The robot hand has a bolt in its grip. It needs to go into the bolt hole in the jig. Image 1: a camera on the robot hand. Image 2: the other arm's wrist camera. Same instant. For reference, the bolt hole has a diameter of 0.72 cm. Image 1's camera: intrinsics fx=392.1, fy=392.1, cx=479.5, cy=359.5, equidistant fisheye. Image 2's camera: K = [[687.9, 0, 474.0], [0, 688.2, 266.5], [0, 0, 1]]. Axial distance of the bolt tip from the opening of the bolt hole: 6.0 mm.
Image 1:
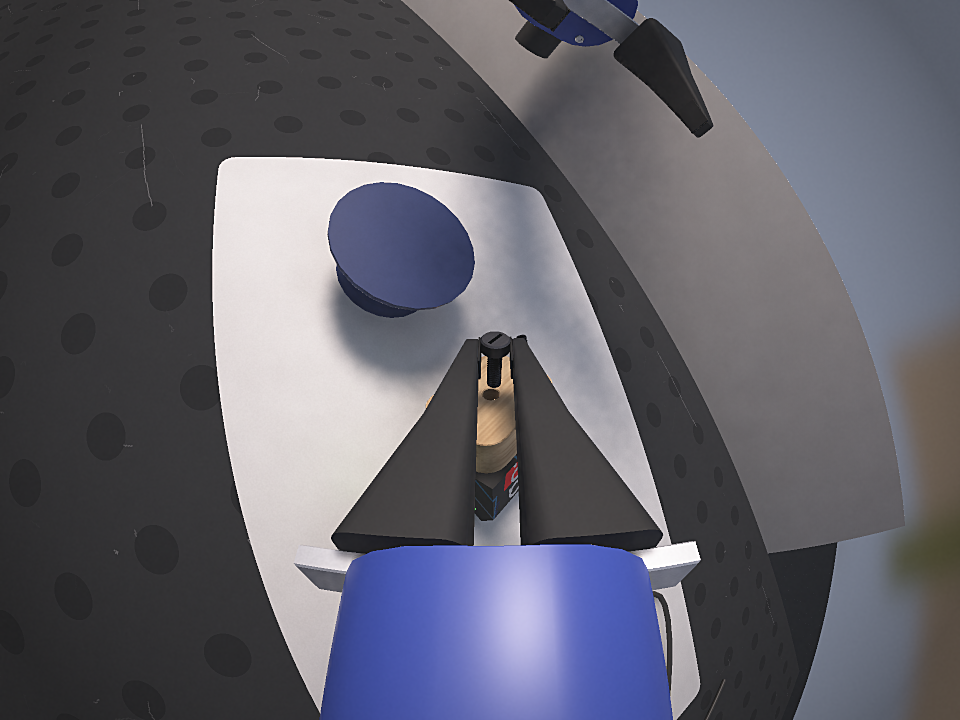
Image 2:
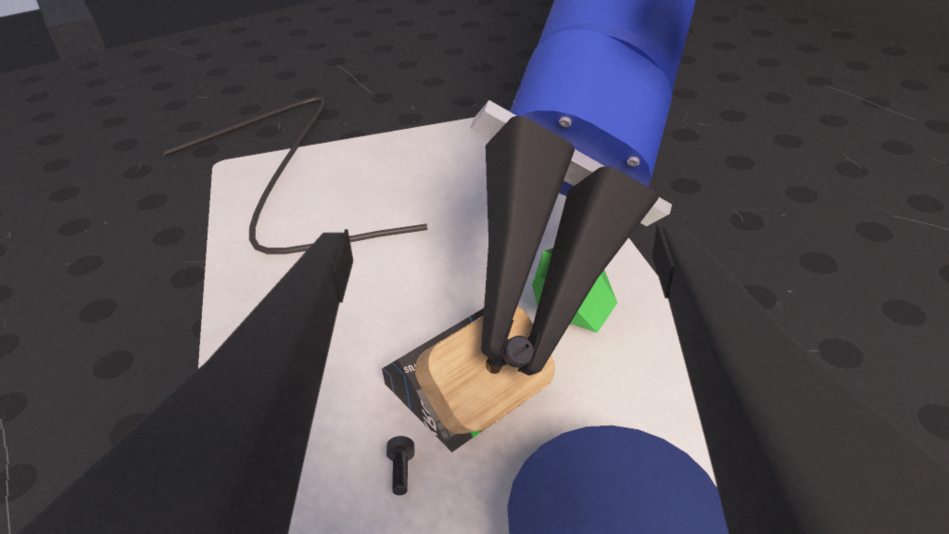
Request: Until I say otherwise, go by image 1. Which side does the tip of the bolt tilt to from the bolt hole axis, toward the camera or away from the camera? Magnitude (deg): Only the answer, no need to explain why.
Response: 0°
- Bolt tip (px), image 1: (493, 383)
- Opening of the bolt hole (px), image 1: (491, 393)
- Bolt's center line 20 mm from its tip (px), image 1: (495, 343)
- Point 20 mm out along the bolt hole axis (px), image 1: (490, 355)
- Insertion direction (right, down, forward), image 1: [0.03, 0.79, 0.61]
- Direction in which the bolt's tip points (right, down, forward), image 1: [-0.01, 0.79, 0.61]
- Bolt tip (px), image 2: (498, 360)
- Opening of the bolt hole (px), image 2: (494, 364)
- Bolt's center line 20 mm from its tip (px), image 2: (518, 351)
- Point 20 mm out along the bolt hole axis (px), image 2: (515, 356)
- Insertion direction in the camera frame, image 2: [-0.38, 0.28, 0.88]
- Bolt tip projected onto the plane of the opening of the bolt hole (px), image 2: (492, 362)
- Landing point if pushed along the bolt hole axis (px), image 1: (493, 394)
